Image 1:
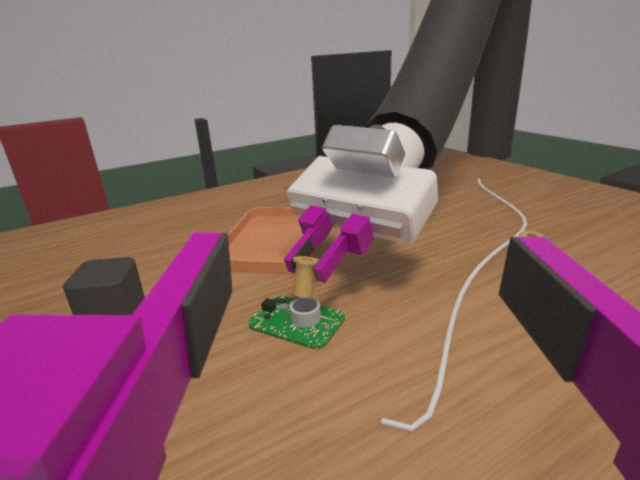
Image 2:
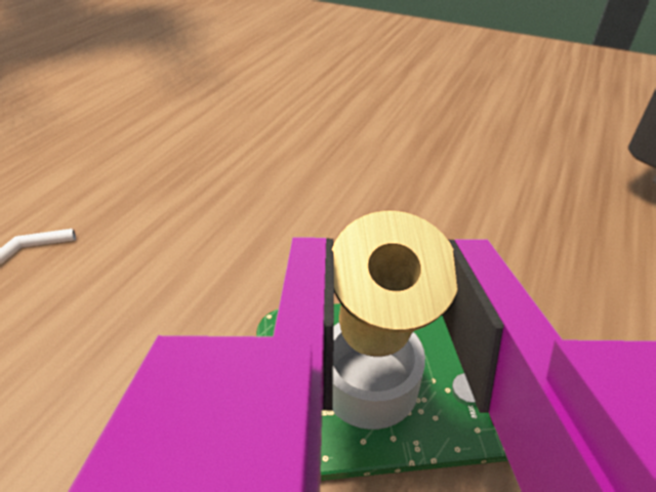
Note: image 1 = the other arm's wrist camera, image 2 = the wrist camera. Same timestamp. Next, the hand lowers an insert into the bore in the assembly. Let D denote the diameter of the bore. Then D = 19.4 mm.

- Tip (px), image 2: [376, 320]
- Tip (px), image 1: [303, 294]
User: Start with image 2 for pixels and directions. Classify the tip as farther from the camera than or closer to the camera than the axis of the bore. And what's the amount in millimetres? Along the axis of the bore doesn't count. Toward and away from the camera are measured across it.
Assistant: Farther, 1.1 mm
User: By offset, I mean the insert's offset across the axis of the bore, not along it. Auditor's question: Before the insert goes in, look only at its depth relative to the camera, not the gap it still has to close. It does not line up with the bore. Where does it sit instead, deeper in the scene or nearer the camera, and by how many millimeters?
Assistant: Deeper in the scene, 1.1 mm
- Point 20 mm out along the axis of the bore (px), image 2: [379, 296]
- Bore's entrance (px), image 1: [304, 305]
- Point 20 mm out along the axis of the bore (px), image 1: [303, 283]
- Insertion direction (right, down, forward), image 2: [-0.01, 0.74, 0.67]
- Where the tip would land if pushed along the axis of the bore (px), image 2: [372, 350]
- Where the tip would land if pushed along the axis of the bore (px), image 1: [303, 306]
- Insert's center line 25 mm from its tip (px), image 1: [307, 263]
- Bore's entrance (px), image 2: [372, 354]
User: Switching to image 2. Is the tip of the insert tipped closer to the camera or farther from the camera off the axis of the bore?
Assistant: Farther
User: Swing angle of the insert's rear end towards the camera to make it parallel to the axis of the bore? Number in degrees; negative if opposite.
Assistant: -20
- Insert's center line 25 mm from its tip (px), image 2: [392, 273]
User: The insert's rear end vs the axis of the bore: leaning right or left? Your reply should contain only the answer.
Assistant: Right
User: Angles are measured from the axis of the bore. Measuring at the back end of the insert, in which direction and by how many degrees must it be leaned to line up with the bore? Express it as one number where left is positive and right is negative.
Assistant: +4°
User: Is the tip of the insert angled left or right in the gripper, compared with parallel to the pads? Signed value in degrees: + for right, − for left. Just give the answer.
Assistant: -1
